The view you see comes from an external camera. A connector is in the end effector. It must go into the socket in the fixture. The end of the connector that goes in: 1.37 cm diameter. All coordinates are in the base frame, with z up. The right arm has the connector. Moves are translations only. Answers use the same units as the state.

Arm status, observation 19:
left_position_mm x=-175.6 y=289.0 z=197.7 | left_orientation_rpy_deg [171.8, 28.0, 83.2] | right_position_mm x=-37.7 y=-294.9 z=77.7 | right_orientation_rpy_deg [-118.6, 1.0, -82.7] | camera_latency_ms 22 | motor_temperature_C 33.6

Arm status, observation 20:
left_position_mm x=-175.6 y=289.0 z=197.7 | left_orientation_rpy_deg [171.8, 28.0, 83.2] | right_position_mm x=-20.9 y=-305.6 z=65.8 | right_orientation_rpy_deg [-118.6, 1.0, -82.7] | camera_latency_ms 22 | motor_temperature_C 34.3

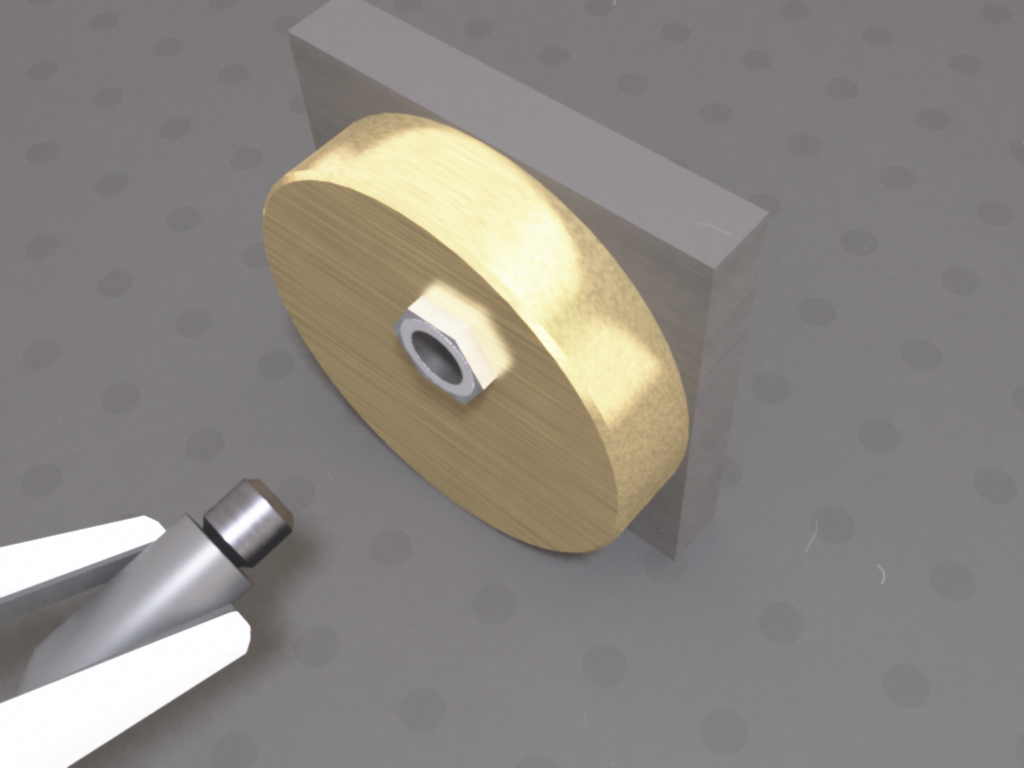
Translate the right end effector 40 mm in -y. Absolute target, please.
x=-20.9 y=-345.6 z=65.8
